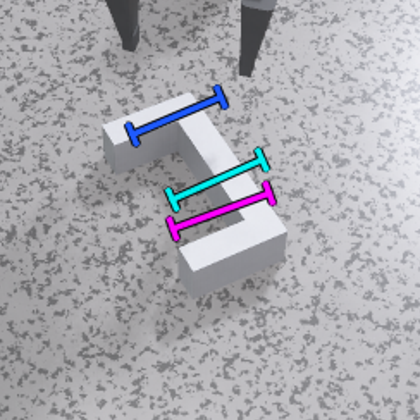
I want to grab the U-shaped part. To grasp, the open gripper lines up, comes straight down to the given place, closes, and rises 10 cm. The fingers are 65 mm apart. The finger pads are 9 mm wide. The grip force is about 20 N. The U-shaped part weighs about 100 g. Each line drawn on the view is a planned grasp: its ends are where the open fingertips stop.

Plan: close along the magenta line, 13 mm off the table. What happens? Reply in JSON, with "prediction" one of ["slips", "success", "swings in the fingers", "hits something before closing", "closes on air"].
{"prediction": "success"}
